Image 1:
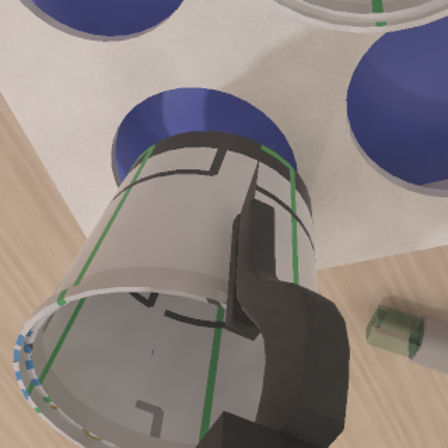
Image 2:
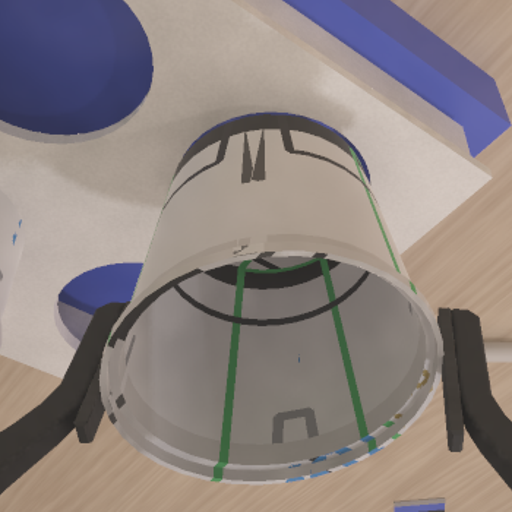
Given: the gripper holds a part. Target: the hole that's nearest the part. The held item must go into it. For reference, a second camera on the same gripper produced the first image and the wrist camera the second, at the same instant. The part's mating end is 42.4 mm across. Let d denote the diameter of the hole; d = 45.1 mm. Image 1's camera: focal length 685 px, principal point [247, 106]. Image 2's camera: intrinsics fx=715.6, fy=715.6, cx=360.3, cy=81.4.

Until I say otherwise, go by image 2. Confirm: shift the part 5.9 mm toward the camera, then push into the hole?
No. That move goes the wrong way. Tilt the part's back end 4° left and 5° away from the camera, pivoting on its leading end. Shift the part 5.9 mm away from the camera. Then push it straight in.
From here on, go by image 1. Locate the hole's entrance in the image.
[202, 172]
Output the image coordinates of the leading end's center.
[217, 206]
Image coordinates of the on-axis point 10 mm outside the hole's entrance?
[193, 197]
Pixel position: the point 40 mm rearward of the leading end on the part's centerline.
[180, 359]
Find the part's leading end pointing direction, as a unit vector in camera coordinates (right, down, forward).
[0.13, -0.56, 0.82]
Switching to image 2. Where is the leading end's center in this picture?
[270, 197]
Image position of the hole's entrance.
[274, 190]
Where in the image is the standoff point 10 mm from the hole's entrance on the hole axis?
[272, 220]
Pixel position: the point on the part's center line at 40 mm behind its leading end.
[276, 343]
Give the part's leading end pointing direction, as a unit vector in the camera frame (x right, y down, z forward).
[-0.13, -0.48, 0.87]
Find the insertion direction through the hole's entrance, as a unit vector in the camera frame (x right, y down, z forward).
[-0.05, -0.55, 0.83]
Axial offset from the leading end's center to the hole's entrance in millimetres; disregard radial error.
8.7 mm
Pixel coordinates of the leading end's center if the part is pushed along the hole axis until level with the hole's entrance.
[272, 170]
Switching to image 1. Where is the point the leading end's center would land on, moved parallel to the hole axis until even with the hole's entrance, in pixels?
[225, 184]
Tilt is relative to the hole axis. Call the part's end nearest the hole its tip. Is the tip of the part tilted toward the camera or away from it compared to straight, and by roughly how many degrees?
Toward the camera, 6°
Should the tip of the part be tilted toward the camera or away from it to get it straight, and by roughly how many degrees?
Away from the camera, 6°
